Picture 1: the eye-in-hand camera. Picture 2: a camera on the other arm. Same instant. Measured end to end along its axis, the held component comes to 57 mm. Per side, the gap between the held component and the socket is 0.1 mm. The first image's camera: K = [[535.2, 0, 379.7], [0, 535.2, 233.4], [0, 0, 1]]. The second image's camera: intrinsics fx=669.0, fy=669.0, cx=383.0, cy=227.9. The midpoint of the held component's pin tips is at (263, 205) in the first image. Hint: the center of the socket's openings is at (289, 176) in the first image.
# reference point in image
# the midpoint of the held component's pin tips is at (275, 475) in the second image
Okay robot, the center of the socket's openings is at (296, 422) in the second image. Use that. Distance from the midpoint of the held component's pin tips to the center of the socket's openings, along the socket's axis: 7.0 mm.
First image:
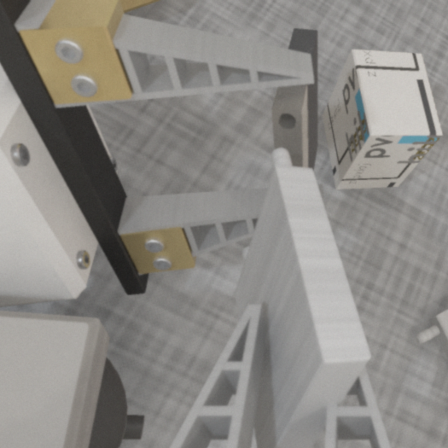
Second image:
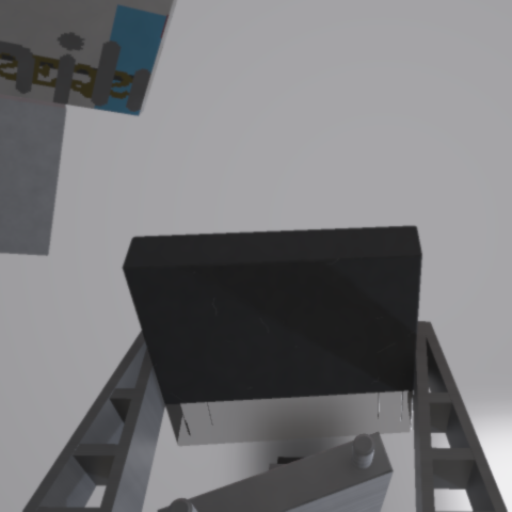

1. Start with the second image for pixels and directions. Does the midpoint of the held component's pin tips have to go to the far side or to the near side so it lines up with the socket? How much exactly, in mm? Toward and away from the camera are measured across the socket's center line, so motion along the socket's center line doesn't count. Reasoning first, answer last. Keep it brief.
The second image: tip at (275, 475), socket at (296, 422)
The first image: tip at (263, 205), socket at (289, 176)
Let g be the gap along the axis, d the offset away from the second image's camera, and s the offset to the right in the second image
s ≈ -4.8 mm
In the second image it looks 8.4 mm out along the axis: 0.58 g - 0.81 d - 0.03 s = 8.4
In the first image it looks -4.9 mm across the axis (right is positive): 1.0 d - 0.03 s = -4.9
Solving: g = 7.2 mm, d = -5.0 mm
Final answer: far side, 5.0 mm
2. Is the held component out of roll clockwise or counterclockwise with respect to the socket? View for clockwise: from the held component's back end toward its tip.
clockwise
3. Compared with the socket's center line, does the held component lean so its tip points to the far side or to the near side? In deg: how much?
near side, 17 degrees
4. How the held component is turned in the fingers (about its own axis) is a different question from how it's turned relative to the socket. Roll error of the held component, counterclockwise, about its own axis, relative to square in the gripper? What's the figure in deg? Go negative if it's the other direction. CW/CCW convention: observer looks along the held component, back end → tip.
-20
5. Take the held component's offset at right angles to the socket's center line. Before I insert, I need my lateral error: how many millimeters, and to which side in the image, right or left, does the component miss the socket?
4.8 mm, left
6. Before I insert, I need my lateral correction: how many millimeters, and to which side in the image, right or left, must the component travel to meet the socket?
4.8 mm, right
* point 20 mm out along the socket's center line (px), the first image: (278, 232)
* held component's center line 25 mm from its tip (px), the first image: (280, 284)
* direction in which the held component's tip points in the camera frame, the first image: [-0.28, -0.73, 0.63]
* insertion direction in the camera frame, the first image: [0.01, -0.71, 0.70]
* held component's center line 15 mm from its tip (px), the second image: (279, 495)
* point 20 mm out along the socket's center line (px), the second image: (303, 483)
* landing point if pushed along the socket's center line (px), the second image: (271, 452)
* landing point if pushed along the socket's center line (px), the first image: (267, 186)
